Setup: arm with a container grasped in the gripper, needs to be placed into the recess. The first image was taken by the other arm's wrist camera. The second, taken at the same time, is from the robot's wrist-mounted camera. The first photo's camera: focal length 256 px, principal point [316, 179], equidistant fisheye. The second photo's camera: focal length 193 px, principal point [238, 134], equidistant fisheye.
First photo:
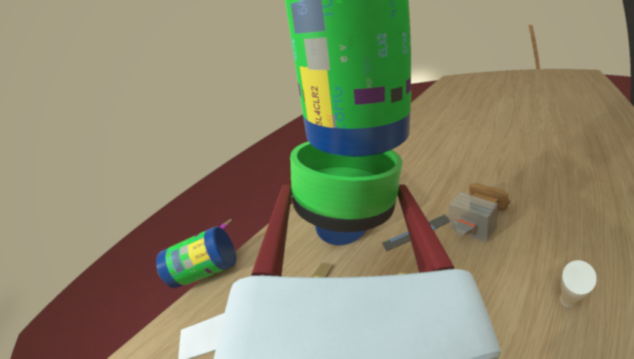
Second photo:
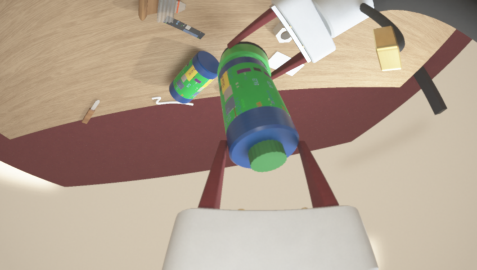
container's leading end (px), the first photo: [358, 132]
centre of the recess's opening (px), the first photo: [346, 154]
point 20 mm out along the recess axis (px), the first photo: [348, 124]
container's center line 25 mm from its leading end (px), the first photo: [355, 93]
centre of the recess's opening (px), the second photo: [244, 75]
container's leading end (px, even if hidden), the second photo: [242, 77]
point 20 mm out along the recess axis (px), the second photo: [243, 83]
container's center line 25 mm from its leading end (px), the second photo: [246, 89]
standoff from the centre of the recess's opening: 16.2 mm
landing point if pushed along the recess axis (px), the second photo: [243, 71]
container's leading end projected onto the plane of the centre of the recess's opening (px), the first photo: [356, 156]
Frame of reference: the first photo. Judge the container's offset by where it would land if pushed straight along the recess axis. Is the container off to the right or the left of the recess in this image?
The right
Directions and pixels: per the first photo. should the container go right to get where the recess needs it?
no
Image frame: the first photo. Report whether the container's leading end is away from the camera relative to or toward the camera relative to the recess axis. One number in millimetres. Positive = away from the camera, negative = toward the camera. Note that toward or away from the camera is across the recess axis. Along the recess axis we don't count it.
-2.1
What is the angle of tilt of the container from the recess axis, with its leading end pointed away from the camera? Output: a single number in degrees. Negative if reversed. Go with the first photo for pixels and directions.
+9
